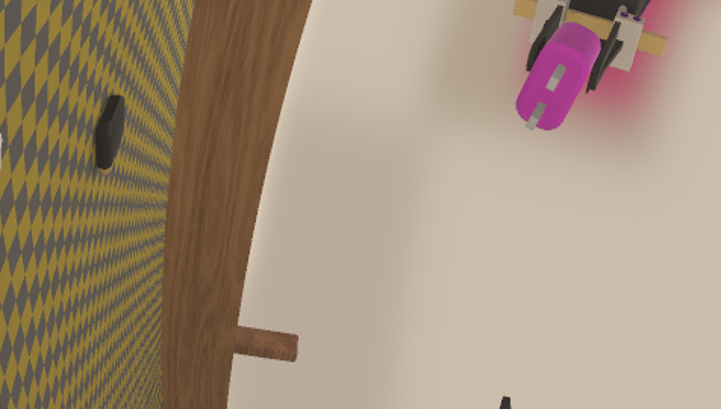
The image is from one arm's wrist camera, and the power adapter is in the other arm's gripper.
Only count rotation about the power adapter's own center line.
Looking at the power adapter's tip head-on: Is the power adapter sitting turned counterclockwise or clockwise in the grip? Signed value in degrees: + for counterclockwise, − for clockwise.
-12.8
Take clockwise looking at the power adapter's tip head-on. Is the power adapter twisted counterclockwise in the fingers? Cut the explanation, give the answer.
no
